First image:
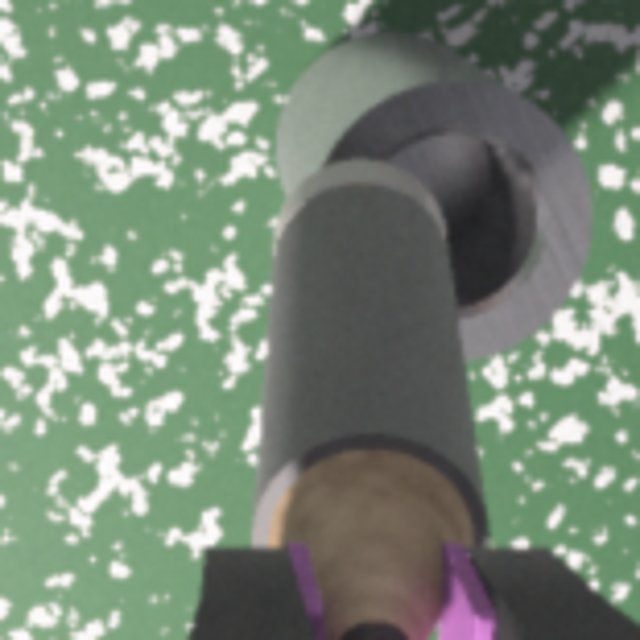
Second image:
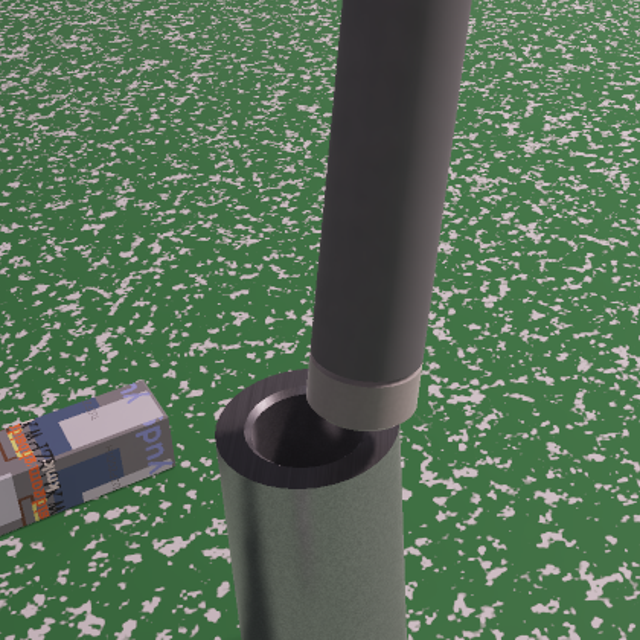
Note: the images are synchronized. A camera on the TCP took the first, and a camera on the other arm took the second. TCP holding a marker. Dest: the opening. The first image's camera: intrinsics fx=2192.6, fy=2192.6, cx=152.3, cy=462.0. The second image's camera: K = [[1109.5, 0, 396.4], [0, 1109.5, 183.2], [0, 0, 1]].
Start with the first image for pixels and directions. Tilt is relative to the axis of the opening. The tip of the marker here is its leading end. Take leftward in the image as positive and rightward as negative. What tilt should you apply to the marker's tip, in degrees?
4°
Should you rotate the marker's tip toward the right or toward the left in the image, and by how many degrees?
Toward the left, 4°
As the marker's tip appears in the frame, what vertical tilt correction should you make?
Tip tilted down
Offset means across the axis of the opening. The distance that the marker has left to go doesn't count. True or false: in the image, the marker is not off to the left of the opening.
False
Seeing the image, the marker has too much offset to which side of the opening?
The left
